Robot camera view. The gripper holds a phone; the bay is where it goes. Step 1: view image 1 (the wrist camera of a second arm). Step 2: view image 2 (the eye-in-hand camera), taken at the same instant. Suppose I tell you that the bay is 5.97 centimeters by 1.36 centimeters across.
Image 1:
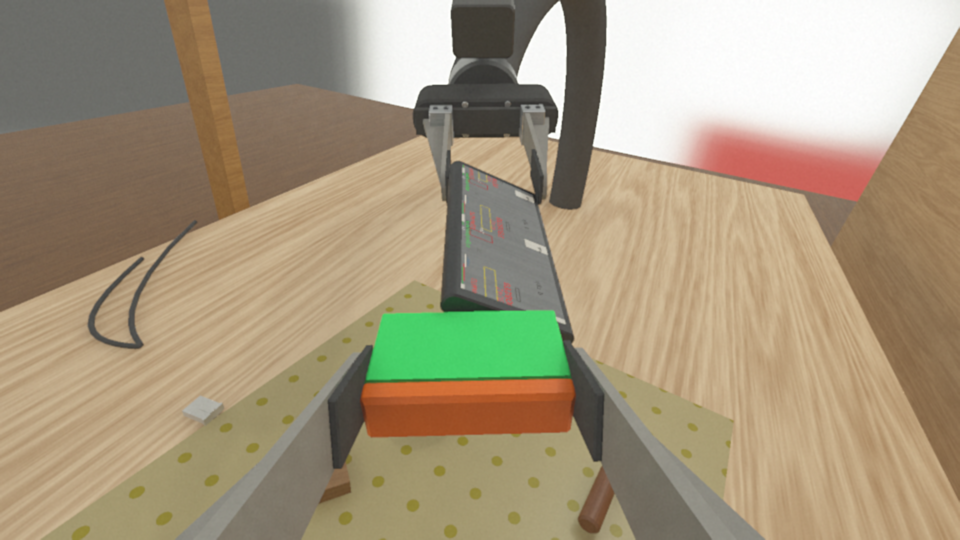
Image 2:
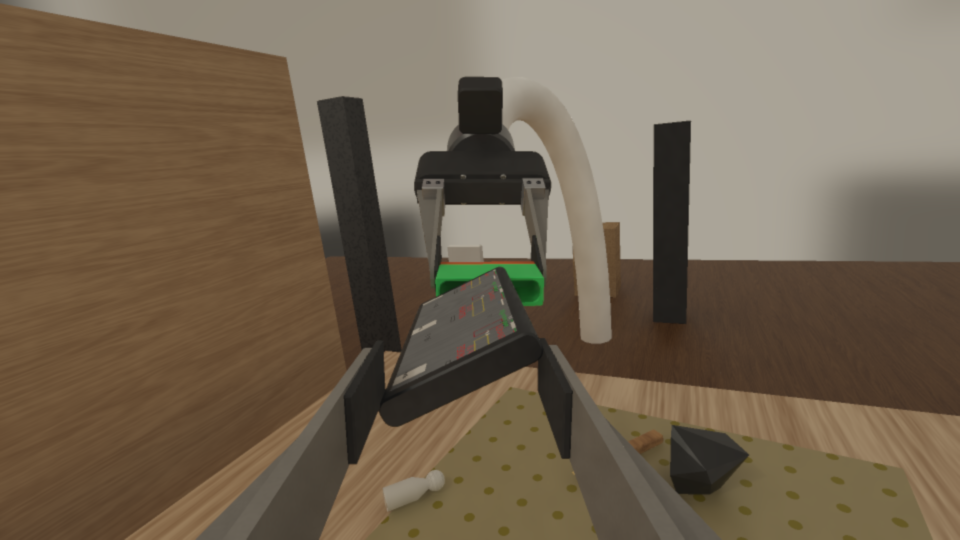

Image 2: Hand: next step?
Swing the phone's tail end 4 deg further from the camera, pivoting on its tip. Roll it 26 deg clockwise, as seen from its tail end. Shift the phone 16 mm to the right and 1 mm further from the camera. Then guide it straight in.
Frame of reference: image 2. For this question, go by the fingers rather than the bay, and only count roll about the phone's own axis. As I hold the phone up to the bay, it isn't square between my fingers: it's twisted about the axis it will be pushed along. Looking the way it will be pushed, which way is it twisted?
Counterclockwise
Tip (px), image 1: (510,324)
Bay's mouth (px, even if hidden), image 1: (469,329)
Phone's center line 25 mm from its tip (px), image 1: (505,284)
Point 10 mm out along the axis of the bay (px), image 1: (469,313)
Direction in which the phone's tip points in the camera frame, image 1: [0.04, 0.60, -0.80]
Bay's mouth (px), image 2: (490,292)
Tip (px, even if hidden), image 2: (463,292)
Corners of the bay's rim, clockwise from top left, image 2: (439,281), (540,280), (539,302), (440,303)
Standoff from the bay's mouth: 2 mm
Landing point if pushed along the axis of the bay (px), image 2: (463,291)
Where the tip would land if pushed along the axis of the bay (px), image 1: (510,328)
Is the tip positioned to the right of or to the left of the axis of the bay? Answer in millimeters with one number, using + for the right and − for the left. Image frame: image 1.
16
